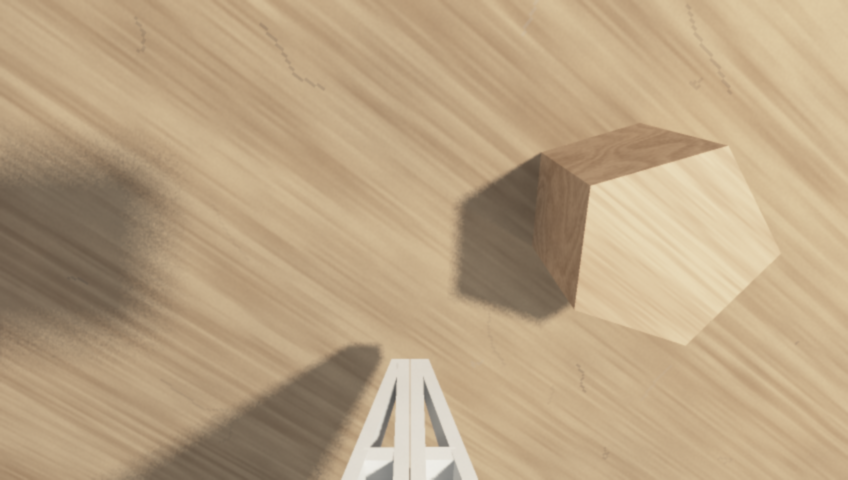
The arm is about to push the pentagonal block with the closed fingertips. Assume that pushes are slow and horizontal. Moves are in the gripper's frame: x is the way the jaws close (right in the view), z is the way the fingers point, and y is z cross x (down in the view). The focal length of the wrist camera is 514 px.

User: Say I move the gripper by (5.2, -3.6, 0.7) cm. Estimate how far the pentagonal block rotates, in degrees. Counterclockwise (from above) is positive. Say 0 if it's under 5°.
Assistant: 0
